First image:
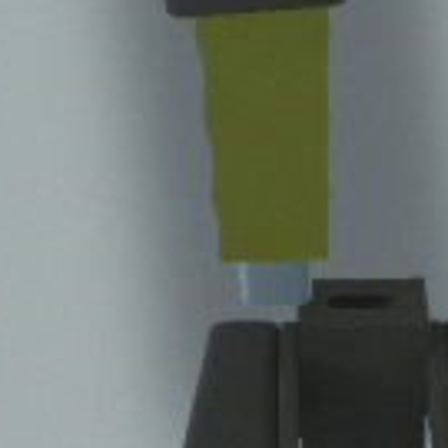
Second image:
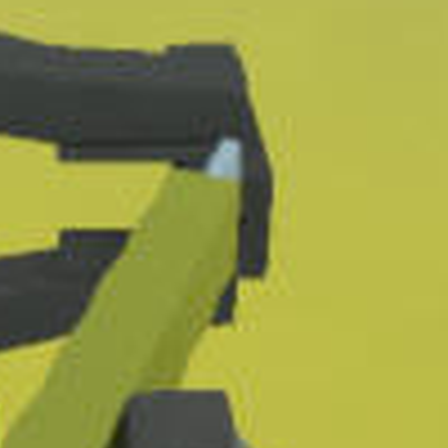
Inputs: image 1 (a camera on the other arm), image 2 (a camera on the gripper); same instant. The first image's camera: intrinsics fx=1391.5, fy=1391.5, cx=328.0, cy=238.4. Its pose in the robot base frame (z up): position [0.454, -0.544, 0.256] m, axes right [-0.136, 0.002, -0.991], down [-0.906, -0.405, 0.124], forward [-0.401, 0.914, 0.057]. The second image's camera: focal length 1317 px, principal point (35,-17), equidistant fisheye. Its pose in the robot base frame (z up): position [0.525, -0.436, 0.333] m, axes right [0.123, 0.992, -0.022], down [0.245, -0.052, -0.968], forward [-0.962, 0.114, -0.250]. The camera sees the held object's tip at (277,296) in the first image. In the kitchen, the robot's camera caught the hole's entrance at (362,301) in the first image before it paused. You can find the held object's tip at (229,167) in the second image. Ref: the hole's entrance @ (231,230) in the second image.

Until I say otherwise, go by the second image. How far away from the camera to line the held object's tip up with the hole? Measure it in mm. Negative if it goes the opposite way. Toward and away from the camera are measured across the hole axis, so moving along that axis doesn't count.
10.0
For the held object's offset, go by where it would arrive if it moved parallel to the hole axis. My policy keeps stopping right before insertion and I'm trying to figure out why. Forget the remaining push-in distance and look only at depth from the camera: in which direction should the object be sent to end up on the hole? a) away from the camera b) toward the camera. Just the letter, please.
a
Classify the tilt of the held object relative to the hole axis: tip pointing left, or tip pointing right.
right
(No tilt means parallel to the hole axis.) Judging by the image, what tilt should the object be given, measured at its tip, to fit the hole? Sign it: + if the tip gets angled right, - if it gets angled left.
-21°
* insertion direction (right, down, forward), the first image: [0.01, 0.85, 0.52]
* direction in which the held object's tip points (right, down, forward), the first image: [0.00, 0.61, 0.79]
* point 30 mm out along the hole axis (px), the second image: (264,379)
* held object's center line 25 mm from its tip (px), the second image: (171,279)
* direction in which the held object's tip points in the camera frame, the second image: [0.37, -0.36, 0.86]
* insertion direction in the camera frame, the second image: [0.01, -0.37, 0.93]
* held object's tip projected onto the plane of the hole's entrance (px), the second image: (227,161)
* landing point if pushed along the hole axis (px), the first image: (277,307)
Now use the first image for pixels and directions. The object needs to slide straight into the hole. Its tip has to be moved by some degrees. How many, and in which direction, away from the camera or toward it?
21 degrees, toward the camera.
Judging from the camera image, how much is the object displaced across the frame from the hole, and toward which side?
10.1 mm toward the left
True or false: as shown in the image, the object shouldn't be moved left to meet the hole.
True
